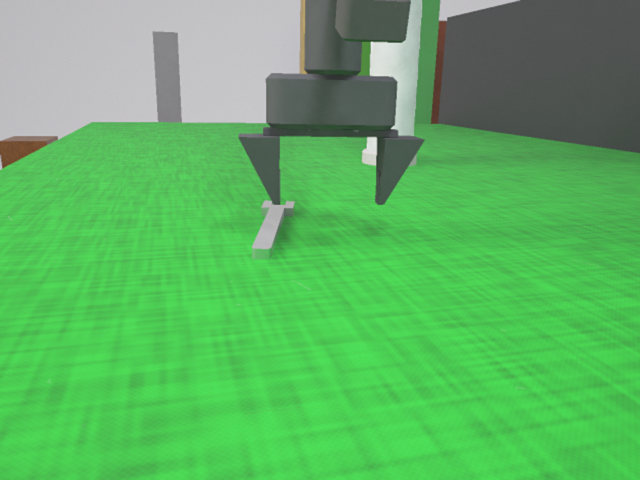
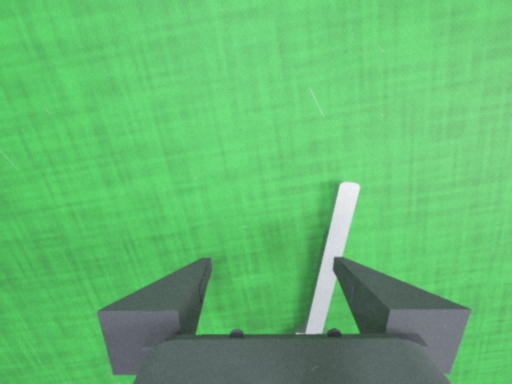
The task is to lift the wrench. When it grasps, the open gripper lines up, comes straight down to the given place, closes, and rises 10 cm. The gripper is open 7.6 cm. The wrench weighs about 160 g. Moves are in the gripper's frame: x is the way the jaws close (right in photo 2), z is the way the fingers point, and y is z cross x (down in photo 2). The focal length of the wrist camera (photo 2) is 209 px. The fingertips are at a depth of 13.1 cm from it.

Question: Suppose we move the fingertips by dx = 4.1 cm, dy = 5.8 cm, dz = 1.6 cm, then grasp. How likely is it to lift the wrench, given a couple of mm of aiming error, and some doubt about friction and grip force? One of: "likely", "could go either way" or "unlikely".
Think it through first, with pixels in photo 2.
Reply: Open fingertips: (273, 316) and (371, 315)
Their height above the table: 1.4 cm
Way in: clear.
Between the pads: nothing. They close 0.6 cm short of it.
Answer: unlikely
